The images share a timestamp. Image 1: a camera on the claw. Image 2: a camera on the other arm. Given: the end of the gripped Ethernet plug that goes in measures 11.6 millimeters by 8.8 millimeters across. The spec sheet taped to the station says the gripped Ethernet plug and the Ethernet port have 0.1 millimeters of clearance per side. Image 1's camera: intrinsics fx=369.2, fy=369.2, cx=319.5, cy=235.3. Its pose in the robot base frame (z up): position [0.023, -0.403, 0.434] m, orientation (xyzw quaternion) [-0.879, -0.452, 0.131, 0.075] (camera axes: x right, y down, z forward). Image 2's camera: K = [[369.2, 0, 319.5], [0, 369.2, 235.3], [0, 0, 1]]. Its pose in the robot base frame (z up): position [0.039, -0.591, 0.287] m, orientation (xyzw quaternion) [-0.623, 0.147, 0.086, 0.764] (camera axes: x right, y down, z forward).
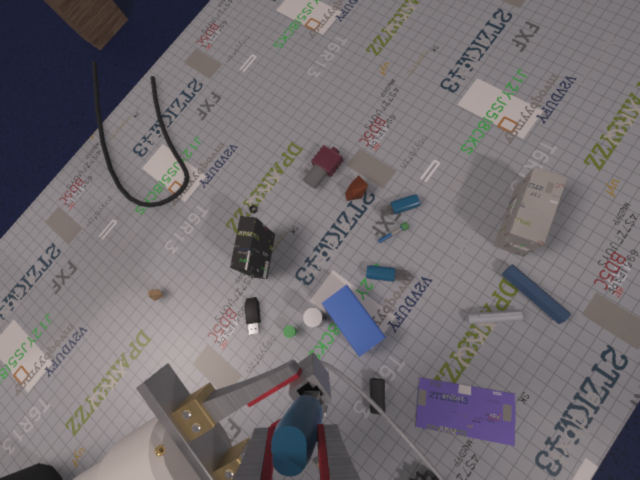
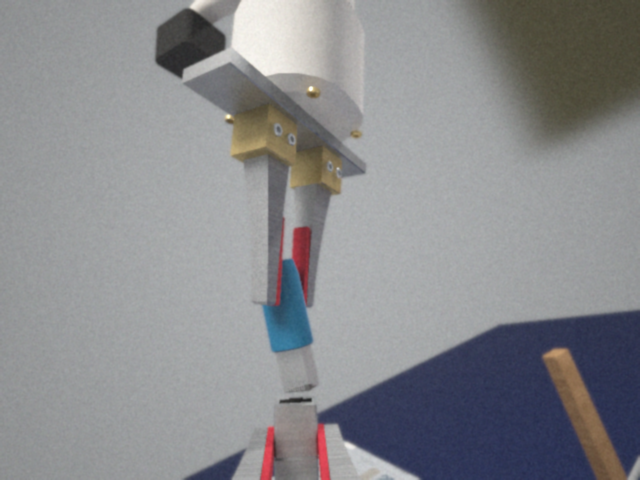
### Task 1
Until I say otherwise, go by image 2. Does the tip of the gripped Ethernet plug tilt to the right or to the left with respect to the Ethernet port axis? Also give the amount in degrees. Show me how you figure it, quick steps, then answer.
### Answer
Tip at [301, 388]
30 mm back along its center line: [284, 307]
If it were straight, that would be at [300, 305]
The difference has a component of 15.8 px to the left
At about 2.64 px/mm, that's 15.8 / 2.64 = 6.0 mm
Its tail end leans asin(6.0 / 30) = 12° that way, so its tip points to the right
Final answer: 12° right
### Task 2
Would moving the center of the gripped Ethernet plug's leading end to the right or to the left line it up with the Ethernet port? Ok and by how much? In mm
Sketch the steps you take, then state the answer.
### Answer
Tip at [301, 388], Ethernet port at [295, 400]
Gap along the axis ≈ 4.0 mm
Pushed straight in, it lands at [302, 400]
Its miss has a component of 6.3 px to the right
Scale that way ≈ 2.76 px/mm
Offset = 6.3 / 2.76 = 2.3 mm
Final answer: 2.3 mm left
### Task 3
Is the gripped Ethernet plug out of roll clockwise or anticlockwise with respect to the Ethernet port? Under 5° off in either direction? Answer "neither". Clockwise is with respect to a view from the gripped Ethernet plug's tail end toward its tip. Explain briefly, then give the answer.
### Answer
Across its tip, its midline runs from [289, 390] to [314, 387]
Matched to the Ethernet port, that would run from [286, 392] to [317, 384]
So it's rolled about 34° clockwise
Final answer: clockwise
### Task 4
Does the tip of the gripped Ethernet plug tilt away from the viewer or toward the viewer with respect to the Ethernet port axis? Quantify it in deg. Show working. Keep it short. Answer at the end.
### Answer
If it were straight, the gripped Ethernet plug would be seen about 80° from end-on
It's seen about 77° from end-on
Its tail end leans 80 - 77 = 3° toward the viewer, so its tip points away from the viewer
Final answer: 3° away
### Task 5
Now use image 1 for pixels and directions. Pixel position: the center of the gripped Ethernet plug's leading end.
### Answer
[312, 404]
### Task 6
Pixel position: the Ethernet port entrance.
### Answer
[309, 396]
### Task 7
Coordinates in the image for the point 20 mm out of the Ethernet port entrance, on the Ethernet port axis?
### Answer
[309, 418]
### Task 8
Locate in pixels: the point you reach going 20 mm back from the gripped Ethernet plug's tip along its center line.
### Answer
[304, 420]
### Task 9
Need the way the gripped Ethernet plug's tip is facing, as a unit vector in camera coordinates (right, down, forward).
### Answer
[0.14, 0.14, 0.98]
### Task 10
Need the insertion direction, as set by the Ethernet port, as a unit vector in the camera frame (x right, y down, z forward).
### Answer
[-0.01, 0.01, 1.00]
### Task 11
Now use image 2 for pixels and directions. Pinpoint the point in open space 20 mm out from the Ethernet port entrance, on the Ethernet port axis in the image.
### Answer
[294, 343]
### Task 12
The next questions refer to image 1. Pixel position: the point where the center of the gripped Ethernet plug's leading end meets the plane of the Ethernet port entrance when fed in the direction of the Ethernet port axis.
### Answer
[312, 400]
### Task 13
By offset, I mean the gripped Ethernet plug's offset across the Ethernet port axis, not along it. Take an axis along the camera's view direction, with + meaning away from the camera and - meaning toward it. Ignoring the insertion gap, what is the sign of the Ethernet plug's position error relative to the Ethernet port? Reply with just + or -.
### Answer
+
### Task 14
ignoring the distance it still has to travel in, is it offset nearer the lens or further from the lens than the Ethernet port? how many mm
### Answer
further from the lens, 1.9 mm
